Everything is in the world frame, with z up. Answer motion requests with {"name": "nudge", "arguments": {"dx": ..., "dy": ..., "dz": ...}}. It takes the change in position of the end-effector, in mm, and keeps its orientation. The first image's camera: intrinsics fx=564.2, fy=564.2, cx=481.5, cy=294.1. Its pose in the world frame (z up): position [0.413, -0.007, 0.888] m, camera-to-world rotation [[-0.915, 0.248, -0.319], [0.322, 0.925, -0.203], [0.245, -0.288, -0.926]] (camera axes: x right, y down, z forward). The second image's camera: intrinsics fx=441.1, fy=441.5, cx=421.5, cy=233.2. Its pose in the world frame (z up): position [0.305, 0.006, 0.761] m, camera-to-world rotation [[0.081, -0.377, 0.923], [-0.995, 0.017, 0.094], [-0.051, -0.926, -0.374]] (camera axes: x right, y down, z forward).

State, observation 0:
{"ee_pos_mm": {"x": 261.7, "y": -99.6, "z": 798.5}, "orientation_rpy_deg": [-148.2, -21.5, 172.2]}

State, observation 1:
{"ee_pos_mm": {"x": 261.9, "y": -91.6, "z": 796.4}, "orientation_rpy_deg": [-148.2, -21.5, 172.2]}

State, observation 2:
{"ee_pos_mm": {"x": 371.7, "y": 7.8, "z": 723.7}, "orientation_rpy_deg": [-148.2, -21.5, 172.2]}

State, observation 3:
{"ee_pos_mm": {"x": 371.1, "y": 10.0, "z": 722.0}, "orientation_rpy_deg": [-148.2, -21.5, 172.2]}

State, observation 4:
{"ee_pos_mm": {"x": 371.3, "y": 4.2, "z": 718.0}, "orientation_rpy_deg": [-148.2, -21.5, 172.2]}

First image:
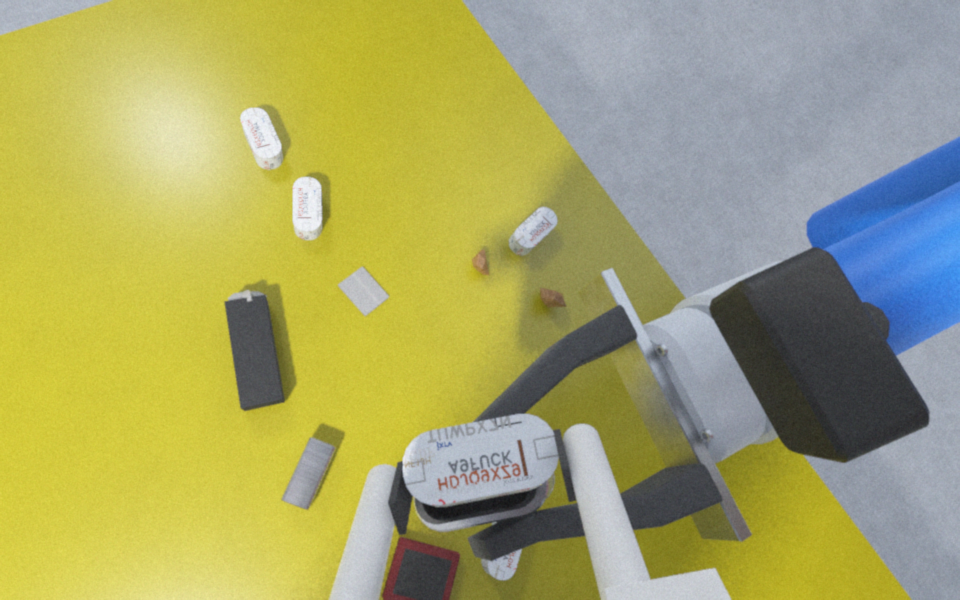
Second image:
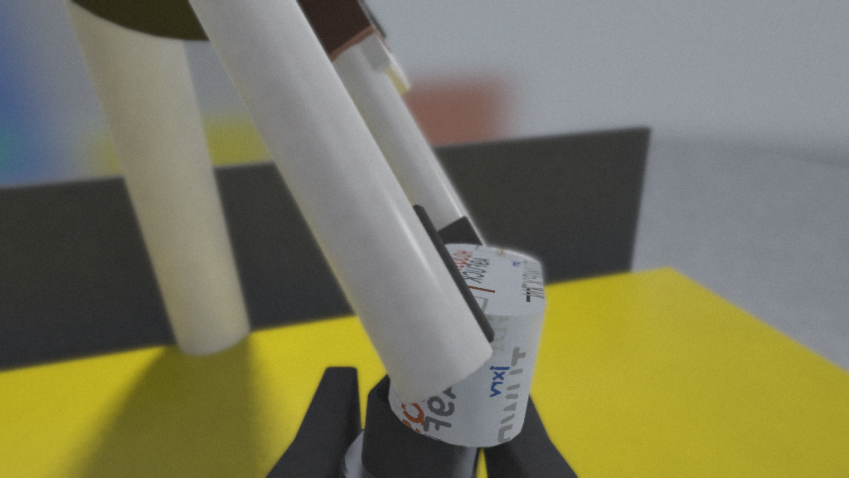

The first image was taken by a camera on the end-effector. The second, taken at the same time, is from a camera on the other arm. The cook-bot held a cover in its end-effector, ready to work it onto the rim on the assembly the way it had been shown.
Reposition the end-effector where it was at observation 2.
{"name": "nudge", "arguments": {"dx": 0.4, "dy": 3.6, "dz": 5.7}}

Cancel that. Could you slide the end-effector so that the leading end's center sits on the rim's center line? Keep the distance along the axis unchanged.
{"name": "nudge", "arguments": {"dx": 5.0, "dy": 6.7, "dz": -1.2}}

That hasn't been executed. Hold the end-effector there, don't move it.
{"name": "nudge", "arguments": {"dx": 0.0, "dy": 0.0, "dz": 0.0}}
